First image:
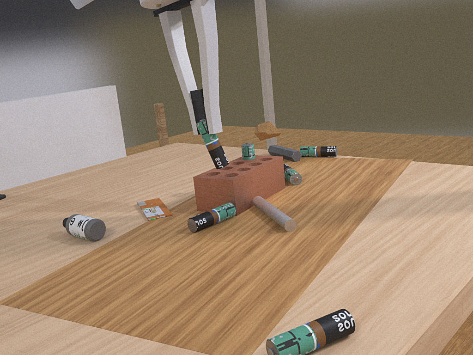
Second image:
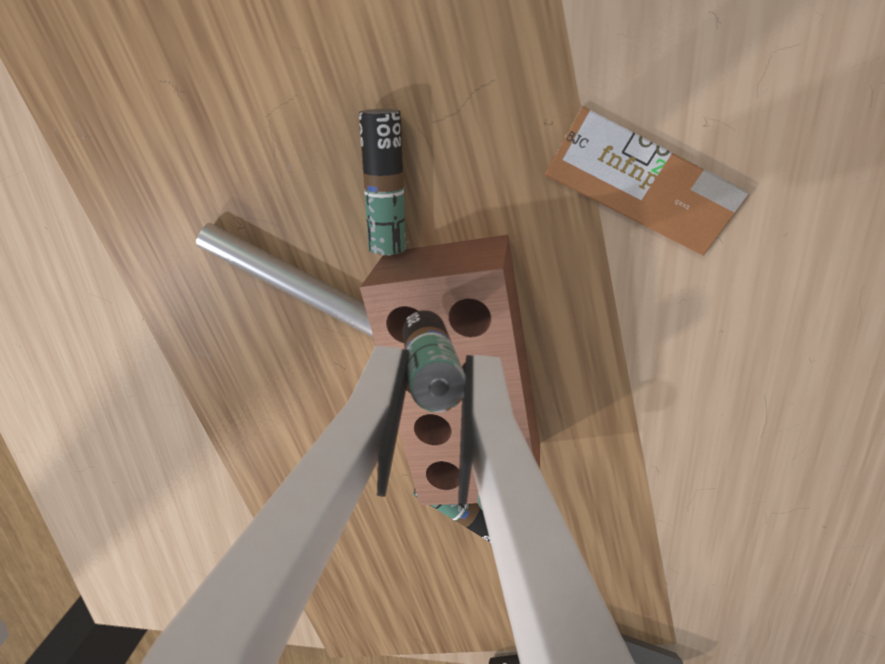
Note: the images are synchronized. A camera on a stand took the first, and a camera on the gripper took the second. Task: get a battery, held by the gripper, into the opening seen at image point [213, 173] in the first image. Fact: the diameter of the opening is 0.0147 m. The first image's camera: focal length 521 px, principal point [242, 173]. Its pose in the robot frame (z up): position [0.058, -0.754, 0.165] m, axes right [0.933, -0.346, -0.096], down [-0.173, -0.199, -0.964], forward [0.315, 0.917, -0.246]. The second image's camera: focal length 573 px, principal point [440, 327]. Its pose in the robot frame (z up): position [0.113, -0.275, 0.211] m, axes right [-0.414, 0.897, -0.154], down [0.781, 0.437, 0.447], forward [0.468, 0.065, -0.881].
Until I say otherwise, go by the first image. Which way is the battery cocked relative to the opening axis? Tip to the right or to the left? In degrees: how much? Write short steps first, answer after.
Tip at [223, 166]
50 mm back along its center line: [202, 120]
If it were straight, that would be at [217, 116]
The difference has a component of 15.7 px to the left
At about 1.02 px/mm, that's 15.7 / 1.02 = 15.4 mm
Its rear end leans asin(15.4 / 50) = 18° that way, so its tip points to the right
=> Right, 18°
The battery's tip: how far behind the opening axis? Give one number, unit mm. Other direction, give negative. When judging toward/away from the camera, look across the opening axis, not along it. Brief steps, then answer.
The first image: tip at [223, 166], opening at [213, 173]
The second image: tip at [423, 330], opening at [469, 318]
Let g be the gap along the axis, d the offset away from the first image's camera, and s the offset to the right in the first image
s ≈ 10.5 mm
In the first image it looks 6.2 mm out along the axis: 0.97 g + 0.24 d = 6.2
In the second image it looks -13.7 mm across the axis (right is positive): 0.87 d - 0.5 s = -13.7
Solving: g = 8.8 mm, d = -9.7 mm
=> -9.7
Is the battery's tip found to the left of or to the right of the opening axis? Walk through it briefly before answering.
Tip at [223, 166], opening at [213, 173]
Gap along the axis ≈ 8.8 mm
Pushed straight in, it lands at [223, 174]
Its miss has a component of 10.3 px to the right
Scale that way ≈ 0.99 px/mm
Offset = 10.3 / 0.99 = 10.4 mm
=> Right
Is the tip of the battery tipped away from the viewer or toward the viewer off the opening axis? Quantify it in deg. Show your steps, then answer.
If it were straight, the battery would be seen about 77° from end-on
It's seen about 81° from end-on
Its rear end leans 81 - 77 = 4° away from the viewer, so its tip points toward the viewer
=> Toward, 4°
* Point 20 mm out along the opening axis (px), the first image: [211, 154]
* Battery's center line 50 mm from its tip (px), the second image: [438, 386]
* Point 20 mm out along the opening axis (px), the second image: [462, 346]
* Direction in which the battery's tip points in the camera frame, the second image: [-0.10, -0.27, 0.96]
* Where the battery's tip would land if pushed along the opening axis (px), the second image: [428, 319]
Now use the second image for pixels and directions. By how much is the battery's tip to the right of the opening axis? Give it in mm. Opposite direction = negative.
-13.3
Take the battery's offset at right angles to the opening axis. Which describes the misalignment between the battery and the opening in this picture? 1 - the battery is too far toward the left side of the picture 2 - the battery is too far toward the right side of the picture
1
